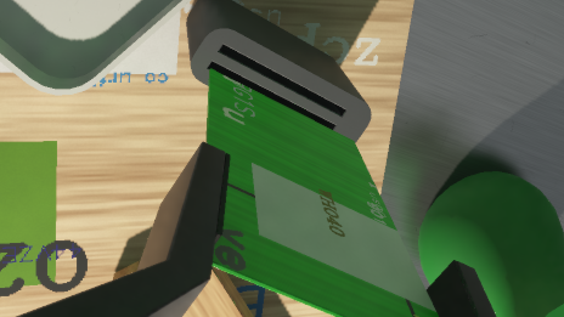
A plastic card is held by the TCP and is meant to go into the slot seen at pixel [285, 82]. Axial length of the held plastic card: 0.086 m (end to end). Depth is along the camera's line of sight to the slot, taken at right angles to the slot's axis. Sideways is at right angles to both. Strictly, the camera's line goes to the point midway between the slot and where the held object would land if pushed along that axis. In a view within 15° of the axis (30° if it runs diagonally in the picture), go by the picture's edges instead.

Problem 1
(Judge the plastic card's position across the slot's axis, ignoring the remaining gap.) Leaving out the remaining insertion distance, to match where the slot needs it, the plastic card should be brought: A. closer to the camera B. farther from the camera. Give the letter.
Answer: B
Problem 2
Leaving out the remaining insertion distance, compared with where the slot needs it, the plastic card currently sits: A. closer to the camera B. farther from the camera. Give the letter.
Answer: A
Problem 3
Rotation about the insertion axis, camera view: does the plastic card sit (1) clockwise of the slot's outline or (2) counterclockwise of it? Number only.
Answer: 2
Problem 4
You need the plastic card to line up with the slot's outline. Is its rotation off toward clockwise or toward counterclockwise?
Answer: It's off toward counterclockwise.
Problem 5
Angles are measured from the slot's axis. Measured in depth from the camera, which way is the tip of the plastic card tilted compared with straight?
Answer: Away from the camera
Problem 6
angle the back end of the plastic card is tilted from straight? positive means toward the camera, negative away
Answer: +5°
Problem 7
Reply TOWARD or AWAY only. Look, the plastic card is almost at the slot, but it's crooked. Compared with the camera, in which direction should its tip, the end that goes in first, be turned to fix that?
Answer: TOWARD
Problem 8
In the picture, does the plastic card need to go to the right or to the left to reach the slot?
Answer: It needs to go to the right.
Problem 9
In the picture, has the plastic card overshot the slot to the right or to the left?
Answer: It has overshot to the left.
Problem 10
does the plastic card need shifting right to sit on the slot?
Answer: yes
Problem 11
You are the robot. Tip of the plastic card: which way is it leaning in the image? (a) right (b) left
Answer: a
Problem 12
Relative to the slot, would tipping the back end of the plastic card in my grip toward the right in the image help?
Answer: Yes
